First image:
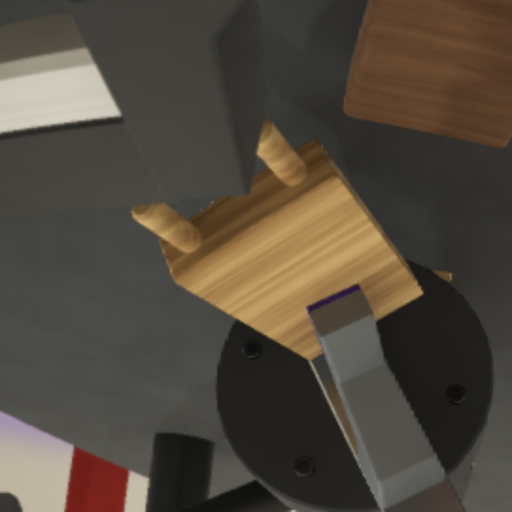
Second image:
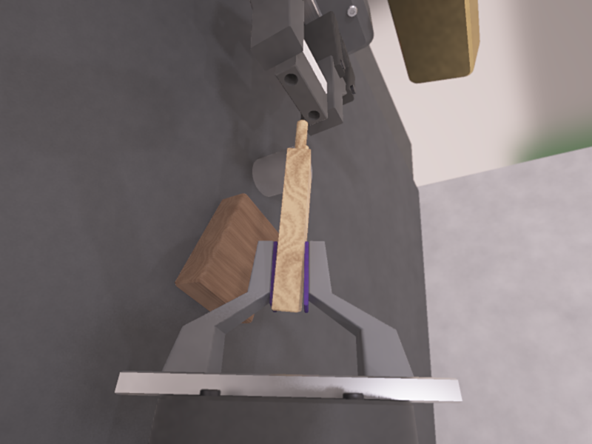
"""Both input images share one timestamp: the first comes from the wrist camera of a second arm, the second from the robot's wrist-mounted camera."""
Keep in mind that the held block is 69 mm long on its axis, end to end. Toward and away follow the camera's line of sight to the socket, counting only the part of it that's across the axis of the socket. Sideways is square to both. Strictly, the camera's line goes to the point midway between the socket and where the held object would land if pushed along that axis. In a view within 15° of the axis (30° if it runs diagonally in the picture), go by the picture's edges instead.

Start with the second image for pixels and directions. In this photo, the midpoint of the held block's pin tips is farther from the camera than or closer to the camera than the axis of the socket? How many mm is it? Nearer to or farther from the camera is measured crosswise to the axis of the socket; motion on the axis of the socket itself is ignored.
farther, 13 mm
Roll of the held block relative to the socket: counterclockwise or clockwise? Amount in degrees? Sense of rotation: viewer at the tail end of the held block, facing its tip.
clockwise, 27°
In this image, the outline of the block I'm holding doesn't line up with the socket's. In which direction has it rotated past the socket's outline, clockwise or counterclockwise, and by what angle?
Clockwise, 27°.
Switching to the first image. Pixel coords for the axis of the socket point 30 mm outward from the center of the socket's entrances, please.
x=168, y=296
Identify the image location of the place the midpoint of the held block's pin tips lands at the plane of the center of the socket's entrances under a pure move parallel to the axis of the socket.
x=184, y=138
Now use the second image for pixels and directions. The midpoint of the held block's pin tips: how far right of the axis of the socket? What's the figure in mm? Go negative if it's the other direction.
0
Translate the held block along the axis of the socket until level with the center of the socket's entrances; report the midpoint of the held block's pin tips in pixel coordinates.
x=303, y=124
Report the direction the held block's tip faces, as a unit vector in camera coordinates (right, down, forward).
[0.08, -0.97, 0.25]
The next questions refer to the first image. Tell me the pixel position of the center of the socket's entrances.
x=90, y=183
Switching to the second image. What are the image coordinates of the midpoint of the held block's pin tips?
x=303, y=135
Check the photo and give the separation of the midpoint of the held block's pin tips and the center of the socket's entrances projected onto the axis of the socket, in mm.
6 mm
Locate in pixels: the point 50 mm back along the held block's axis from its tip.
x=292, y=257
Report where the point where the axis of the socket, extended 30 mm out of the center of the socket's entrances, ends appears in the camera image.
x=301, y=159
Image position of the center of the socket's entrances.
x=303, y=98
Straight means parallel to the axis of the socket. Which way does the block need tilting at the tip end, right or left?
Left
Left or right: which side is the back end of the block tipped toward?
Left
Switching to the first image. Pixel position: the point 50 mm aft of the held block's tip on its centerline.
x=328, y=285
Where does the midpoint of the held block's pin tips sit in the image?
x=197, y=166
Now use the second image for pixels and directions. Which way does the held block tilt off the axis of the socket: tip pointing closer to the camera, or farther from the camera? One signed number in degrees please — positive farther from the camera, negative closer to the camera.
-15
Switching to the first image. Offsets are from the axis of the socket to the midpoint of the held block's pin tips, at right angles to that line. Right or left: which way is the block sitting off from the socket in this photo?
right
